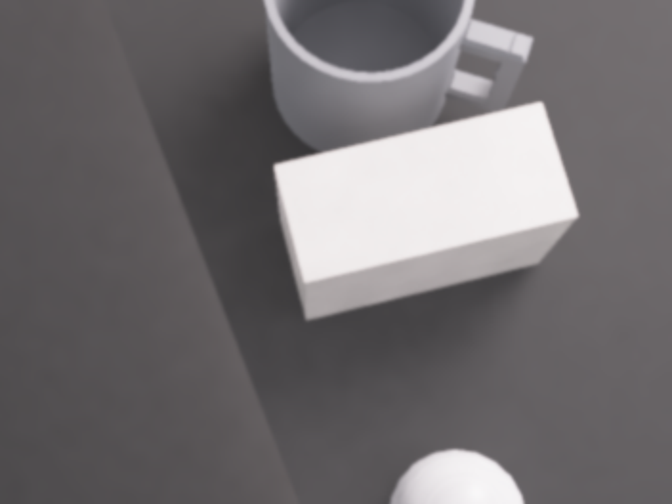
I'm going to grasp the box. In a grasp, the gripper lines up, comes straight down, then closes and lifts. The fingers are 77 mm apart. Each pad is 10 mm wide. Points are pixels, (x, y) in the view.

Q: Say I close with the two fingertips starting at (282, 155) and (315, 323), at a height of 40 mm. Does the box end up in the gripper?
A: Yes.
